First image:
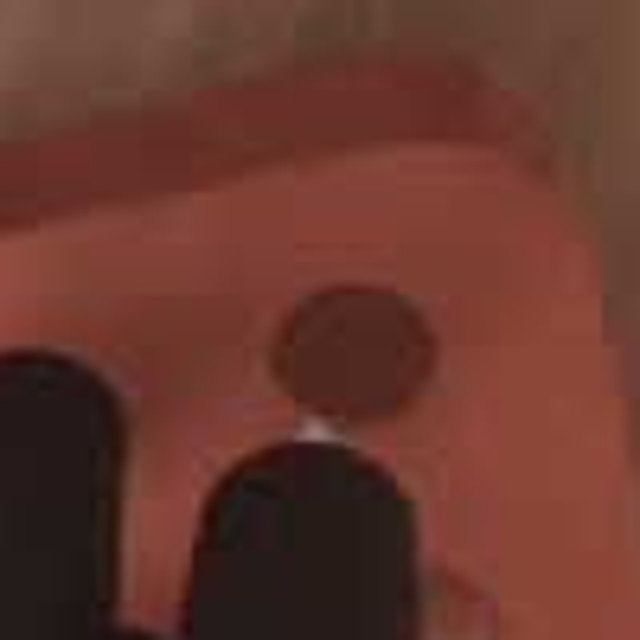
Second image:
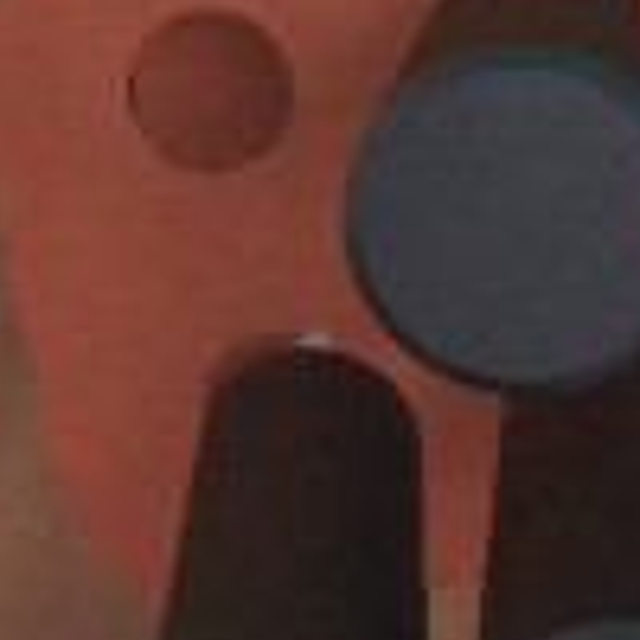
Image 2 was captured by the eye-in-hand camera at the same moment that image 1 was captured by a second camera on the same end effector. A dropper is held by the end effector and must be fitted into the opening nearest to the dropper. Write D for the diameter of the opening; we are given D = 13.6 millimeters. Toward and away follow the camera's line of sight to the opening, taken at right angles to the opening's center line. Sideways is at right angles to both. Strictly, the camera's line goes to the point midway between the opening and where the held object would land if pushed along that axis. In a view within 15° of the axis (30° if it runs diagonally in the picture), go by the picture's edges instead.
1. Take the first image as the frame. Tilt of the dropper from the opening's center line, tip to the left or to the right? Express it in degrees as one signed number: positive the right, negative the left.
4
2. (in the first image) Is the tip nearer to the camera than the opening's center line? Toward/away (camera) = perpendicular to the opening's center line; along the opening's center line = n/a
No
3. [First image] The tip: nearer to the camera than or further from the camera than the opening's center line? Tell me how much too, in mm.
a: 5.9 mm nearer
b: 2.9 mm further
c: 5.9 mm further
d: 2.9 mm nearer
c
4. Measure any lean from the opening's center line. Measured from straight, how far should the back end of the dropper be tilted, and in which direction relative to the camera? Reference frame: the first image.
7°, away from the camera
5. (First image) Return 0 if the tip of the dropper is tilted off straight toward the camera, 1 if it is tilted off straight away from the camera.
1
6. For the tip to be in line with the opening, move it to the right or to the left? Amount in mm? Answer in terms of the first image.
Right, 3.7 mm
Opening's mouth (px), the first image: (353,358)
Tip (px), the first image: (316,430)
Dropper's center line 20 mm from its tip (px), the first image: (307,536)
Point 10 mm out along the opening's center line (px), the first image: (362,419)
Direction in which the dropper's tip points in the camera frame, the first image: [0.09, -0.28, 0.96]
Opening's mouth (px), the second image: (281,412)
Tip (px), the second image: (318,340)
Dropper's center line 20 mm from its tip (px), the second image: (310,443)
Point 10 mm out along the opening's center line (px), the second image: (264,449)
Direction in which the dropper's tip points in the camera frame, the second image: [0.09, -0.28, 0.96]
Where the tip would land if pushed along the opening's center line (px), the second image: (318,339)
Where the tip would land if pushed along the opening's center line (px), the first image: (316,428)
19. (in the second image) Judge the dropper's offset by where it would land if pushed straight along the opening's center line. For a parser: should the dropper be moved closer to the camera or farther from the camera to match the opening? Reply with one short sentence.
It should be moved farther from the camera.
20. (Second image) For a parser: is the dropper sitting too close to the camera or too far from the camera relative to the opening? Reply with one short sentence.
It is too close to the camera.
